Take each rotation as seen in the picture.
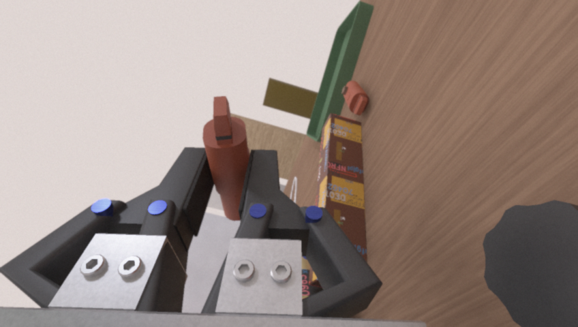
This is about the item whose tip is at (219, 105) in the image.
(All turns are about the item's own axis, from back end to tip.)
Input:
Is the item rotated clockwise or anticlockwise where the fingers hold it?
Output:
Anticlockwise
